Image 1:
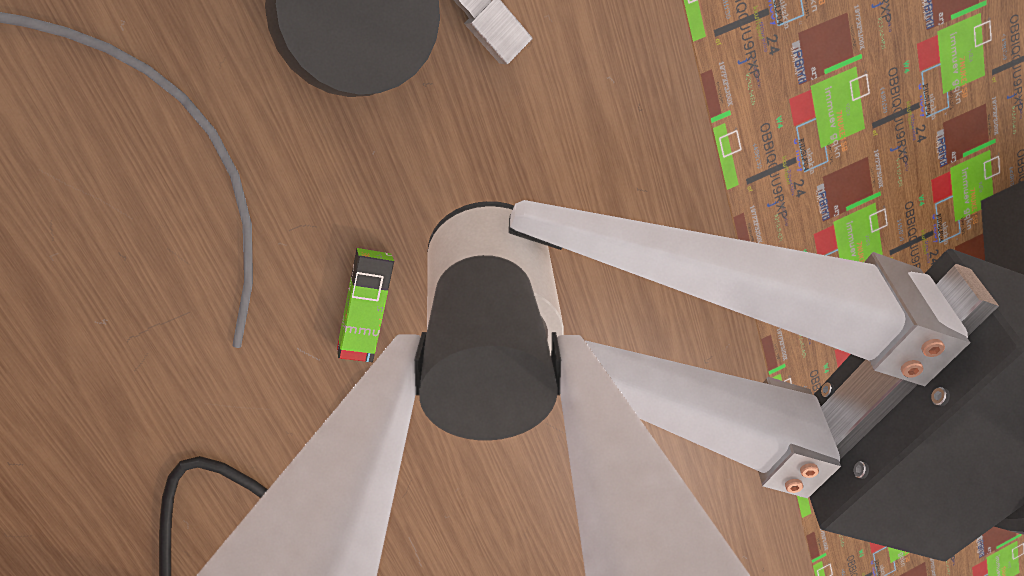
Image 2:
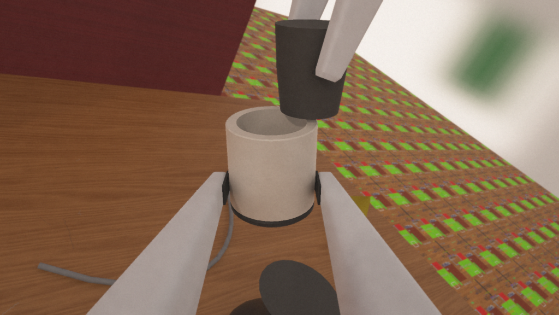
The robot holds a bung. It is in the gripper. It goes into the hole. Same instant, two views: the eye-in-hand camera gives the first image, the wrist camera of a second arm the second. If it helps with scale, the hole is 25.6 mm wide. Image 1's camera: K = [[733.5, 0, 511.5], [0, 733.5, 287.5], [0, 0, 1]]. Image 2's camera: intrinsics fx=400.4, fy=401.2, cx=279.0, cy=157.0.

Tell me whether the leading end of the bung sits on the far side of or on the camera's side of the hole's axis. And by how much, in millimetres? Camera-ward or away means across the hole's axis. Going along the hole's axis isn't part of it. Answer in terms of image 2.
8.3 mm to the far side
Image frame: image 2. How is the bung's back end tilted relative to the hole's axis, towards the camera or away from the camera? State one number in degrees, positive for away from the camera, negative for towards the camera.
2
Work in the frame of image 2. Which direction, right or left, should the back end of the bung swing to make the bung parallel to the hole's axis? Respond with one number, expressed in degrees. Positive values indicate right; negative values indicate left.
-1
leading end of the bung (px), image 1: (483, 294)
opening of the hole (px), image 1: (495, 338)
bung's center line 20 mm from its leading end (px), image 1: (486, 356)
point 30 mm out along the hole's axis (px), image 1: (504, 438)
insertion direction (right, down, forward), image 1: [-0.08, -0.65, 0.75]
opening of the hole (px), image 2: (271, 121)
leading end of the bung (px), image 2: (309, 109)
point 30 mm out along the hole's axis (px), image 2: (270, 35)
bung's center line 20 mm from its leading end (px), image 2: (312, 55)
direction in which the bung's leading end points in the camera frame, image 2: [-0.02, 0.91, 0.42]
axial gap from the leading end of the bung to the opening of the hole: 1.5 mm
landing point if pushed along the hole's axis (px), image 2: (309, 113)
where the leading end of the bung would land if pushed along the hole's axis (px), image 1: (483, 289)
